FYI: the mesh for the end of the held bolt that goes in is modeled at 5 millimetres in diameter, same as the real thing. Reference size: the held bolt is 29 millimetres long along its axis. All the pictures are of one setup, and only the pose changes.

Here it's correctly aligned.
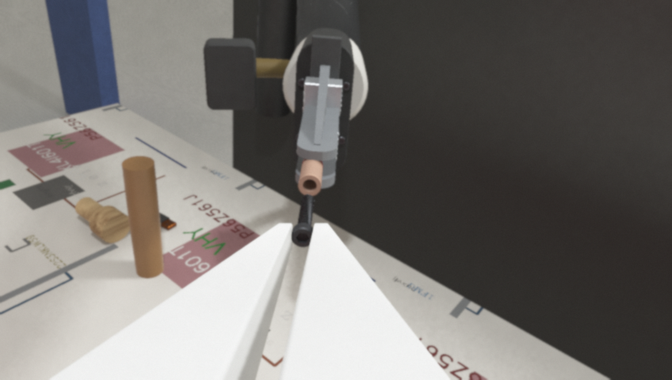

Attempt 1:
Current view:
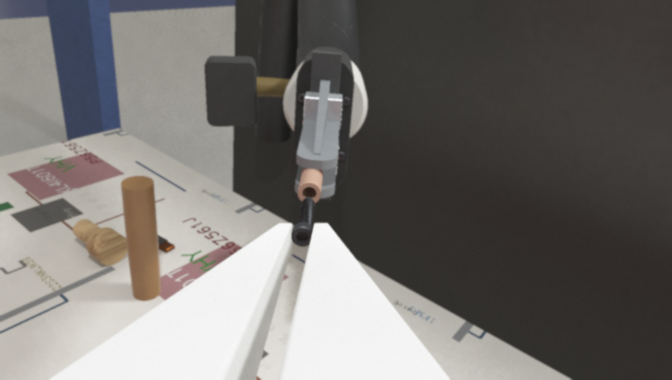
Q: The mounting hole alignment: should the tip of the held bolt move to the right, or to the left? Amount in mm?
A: left, 0.2 mm
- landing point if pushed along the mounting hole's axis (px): (309, 193)
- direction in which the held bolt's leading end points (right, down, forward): [0.01, -0.36, 0.93]
